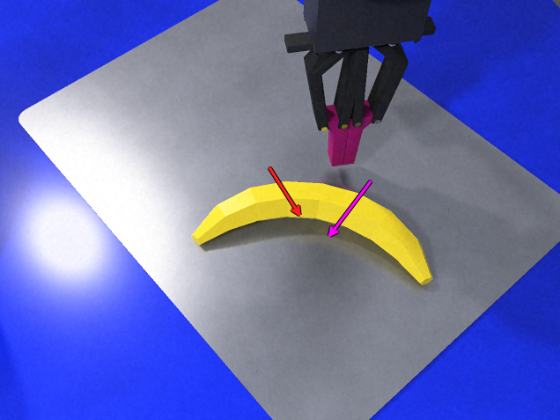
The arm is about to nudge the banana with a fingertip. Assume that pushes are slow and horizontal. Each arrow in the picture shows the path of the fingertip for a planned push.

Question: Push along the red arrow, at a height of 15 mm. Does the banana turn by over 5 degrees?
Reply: Yes.
